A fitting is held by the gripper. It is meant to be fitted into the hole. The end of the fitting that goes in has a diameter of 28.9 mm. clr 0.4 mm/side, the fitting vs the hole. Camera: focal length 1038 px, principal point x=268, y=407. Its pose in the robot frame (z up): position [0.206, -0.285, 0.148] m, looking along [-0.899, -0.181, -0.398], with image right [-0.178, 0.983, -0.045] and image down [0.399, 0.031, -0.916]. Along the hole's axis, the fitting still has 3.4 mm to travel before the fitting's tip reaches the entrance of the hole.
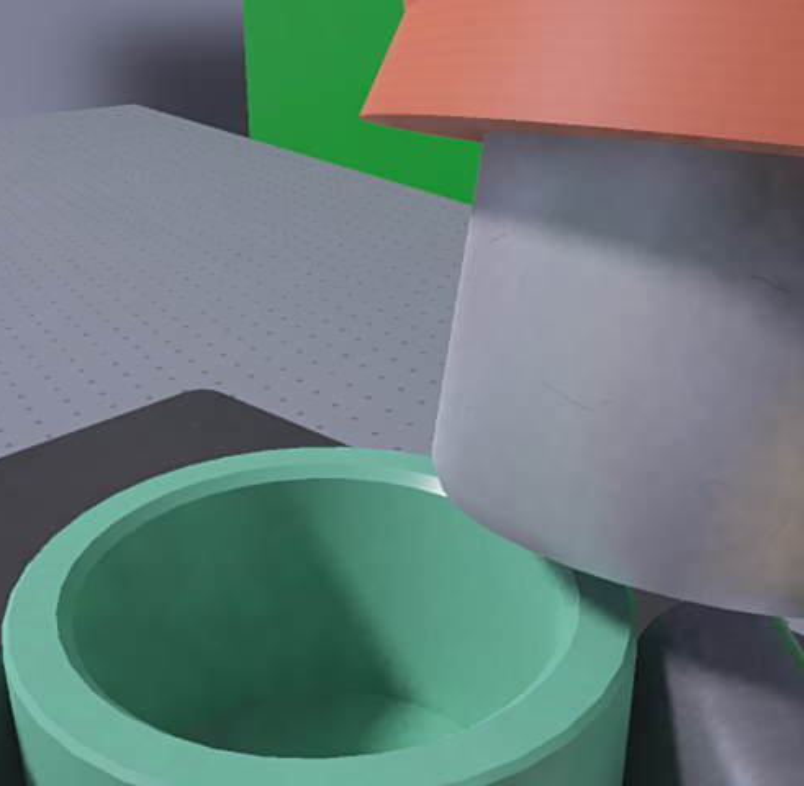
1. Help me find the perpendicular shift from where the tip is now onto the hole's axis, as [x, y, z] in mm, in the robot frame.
[3.4, -21.0, -0.2]
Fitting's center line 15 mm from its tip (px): x=727, y=265
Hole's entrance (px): x=314, y=578
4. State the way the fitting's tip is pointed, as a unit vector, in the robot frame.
[0.19, -0.13, -0.97]
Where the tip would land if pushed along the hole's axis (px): x=664, y=566
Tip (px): x=670, y=516
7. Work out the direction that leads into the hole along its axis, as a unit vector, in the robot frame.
[0.00, 0.01, -1.00]
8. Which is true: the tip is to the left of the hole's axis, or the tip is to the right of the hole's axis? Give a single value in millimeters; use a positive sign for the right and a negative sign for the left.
+20.9
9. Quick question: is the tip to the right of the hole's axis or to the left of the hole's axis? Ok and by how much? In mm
20.9 mm right
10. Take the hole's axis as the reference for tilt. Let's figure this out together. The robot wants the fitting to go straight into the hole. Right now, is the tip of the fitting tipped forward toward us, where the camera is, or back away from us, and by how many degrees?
Forward toward us, 11.6 degrees.
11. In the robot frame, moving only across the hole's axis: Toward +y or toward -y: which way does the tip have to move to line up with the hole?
-y
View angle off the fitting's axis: 74.3°
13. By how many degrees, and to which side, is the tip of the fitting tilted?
7.7° to the left
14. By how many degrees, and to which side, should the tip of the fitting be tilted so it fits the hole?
7.7° to the right
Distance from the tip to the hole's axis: 21.3 mm
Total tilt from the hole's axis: 13.9°
